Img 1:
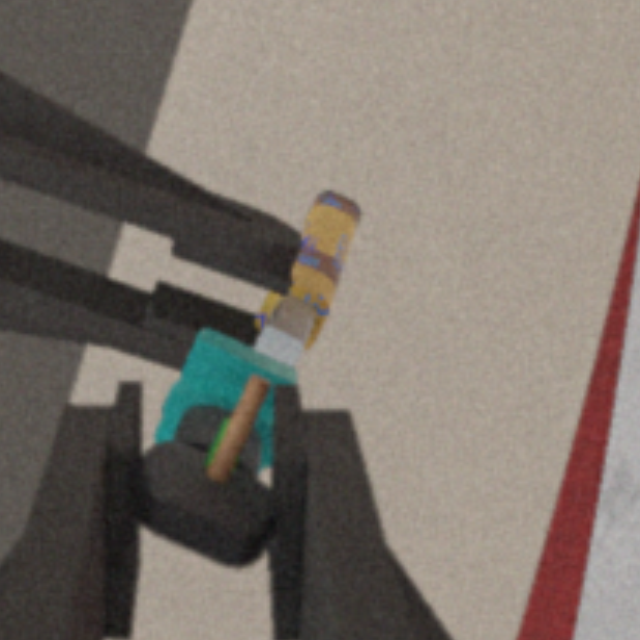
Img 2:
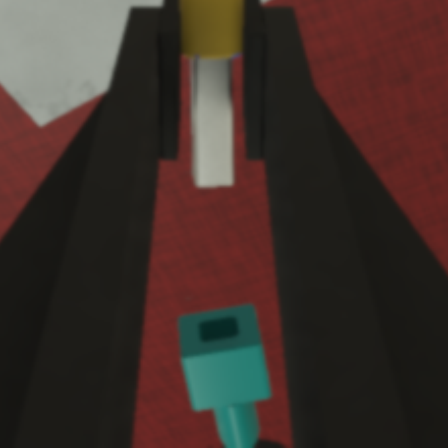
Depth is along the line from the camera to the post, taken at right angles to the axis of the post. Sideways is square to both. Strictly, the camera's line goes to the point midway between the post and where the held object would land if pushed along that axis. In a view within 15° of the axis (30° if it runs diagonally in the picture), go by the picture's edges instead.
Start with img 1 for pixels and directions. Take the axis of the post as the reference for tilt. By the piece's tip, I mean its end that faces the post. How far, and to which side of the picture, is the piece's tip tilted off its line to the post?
2° to the left
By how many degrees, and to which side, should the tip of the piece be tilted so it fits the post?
2° to the right
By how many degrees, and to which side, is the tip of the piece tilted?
2° to the left
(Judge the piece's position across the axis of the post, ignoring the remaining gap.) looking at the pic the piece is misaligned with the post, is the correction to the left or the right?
to the right
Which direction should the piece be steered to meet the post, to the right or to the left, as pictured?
It should be steered to the right.
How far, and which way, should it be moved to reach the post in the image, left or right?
3.2 mm right
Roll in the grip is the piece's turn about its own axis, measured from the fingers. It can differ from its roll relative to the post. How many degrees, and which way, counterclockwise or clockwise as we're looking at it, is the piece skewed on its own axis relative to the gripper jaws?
23 degrees clockwise
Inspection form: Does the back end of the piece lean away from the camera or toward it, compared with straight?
The back end leans 9° toward the camera.
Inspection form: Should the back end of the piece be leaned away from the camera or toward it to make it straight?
The back end should be leaned 9° away from the camera.
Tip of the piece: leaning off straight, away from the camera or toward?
Away
